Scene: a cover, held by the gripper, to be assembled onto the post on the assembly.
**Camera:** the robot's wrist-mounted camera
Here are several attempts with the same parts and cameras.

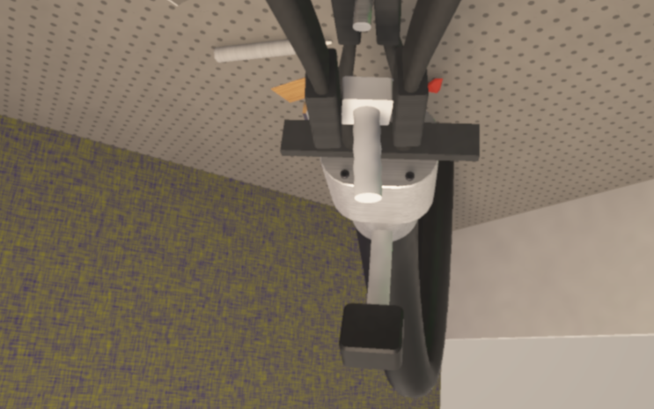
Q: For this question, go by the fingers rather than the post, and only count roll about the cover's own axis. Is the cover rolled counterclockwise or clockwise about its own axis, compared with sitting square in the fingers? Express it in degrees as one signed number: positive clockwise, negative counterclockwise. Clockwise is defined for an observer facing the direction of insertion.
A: +5
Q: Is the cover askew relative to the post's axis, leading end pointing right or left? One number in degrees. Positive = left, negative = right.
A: +4
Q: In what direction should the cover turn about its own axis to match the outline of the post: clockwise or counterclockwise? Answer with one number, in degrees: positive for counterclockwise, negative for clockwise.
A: +8
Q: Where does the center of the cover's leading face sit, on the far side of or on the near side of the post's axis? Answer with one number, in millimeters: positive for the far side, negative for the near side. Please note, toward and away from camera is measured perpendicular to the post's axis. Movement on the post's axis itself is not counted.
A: +3
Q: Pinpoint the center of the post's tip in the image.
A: [361, 26]
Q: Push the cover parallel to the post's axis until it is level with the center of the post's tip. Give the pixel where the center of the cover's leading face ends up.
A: [370, 33]

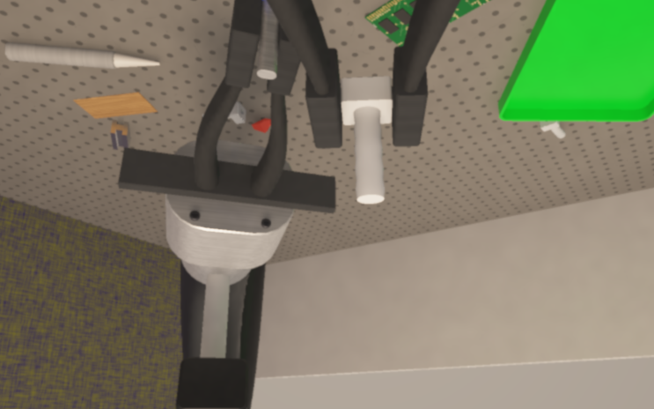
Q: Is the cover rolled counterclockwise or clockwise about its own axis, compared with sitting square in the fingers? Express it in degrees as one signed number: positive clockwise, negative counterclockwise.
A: 0
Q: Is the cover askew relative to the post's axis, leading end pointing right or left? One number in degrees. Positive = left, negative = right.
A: +1
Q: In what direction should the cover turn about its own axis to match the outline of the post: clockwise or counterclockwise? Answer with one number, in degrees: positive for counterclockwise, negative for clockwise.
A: -20
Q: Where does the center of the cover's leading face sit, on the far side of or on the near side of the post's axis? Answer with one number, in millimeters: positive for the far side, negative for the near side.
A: +4
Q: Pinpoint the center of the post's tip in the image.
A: [266, 74]
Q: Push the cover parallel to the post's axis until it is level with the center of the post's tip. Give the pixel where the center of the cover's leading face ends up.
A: [366, 87]

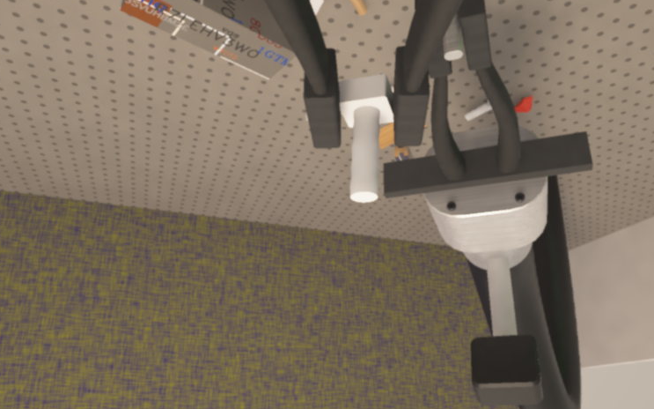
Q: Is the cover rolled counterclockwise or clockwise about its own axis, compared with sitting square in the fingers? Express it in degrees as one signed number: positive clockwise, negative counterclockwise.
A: -14
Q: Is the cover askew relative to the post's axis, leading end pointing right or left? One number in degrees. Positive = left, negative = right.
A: -2
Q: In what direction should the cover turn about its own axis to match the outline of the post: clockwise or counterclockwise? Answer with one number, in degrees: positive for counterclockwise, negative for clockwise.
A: +2
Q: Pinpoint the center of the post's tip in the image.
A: [453, 55]
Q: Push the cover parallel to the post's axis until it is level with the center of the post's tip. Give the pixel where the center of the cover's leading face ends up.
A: [367, 59]

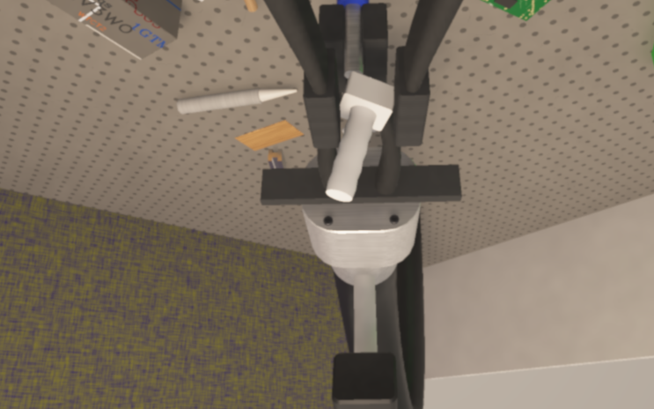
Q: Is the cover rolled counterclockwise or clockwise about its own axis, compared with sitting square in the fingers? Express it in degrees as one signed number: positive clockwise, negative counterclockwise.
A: +16
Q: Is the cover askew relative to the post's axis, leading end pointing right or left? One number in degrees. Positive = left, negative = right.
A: -15
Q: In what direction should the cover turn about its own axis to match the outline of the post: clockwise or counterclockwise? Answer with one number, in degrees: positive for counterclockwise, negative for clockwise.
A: +16
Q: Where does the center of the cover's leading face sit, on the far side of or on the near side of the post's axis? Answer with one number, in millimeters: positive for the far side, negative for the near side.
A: 0
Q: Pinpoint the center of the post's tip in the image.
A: [353, 74]
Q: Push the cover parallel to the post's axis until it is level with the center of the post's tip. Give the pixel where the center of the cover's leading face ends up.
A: [369, 74]

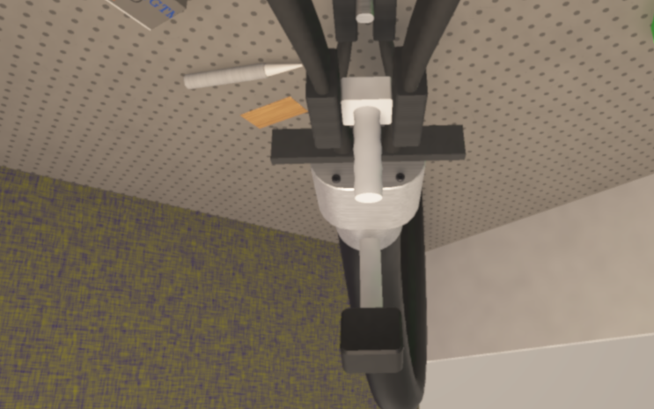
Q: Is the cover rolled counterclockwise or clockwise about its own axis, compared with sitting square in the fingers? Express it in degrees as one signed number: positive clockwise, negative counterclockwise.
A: 0
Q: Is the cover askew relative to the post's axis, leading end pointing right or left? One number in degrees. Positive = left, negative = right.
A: 0
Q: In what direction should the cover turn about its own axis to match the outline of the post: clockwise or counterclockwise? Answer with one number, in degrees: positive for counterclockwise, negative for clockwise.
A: 0
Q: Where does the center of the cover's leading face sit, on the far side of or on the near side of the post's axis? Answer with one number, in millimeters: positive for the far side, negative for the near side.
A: 0
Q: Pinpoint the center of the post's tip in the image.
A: [365, 18]
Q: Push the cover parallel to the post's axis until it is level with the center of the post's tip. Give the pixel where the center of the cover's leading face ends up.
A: [365, 18]

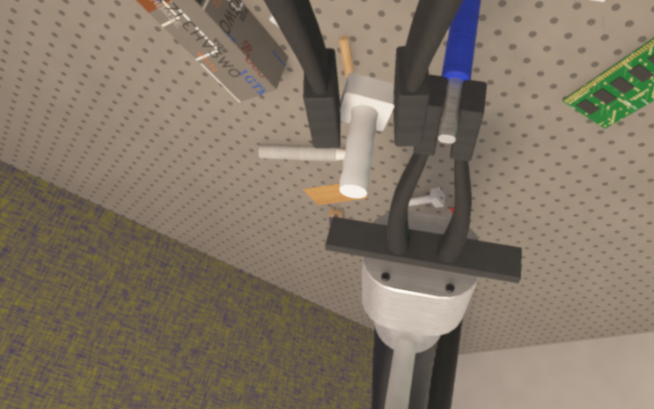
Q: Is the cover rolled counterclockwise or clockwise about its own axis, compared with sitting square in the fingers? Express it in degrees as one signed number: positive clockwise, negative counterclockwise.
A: +15
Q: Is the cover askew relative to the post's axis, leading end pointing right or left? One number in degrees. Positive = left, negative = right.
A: +4
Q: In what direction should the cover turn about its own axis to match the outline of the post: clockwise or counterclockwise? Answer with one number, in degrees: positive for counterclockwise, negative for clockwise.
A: +15
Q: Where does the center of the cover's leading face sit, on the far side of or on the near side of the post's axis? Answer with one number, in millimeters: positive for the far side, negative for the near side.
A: -16
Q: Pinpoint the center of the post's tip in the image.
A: [446, 139]
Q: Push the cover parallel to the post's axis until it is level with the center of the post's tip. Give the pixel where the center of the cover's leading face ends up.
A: [368, 90]

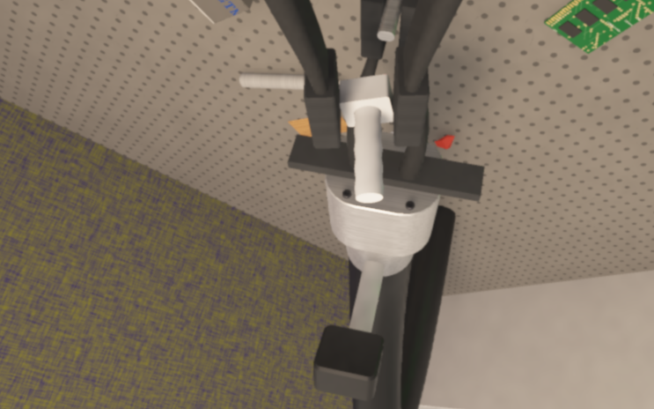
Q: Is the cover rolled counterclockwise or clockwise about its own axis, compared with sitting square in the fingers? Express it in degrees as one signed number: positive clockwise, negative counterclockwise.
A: -10
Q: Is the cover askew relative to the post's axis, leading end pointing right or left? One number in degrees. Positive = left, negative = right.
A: +13
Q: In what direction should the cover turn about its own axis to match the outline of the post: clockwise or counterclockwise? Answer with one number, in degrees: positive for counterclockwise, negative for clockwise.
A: -10
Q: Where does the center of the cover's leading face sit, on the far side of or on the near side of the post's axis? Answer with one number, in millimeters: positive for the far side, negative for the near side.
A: -1
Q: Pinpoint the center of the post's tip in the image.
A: [385, 36]
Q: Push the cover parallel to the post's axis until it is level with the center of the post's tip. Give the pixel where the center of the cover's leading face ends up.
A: [382, 32]

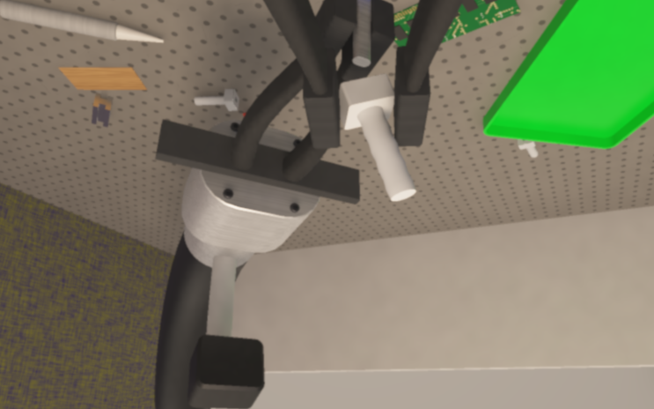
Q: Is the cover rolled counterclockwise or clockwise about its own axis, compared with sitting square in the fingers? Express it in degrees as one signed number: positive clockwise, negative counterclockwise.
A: +10
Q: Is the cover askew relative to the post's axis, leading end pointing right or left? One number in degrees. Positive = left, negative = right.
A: +20
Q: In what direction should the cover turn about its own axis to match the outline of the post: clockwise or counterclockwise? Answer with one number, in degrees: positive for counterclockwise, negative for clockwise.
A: -19
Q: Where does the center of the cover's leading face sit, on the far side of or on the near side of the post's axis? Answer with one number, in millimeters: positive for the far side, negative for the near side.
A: 0
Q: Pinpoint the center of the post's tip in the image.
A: [361, 61]
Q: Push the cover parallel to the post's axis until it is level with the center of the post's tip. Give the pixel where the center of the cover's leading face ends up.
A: [361, 61]
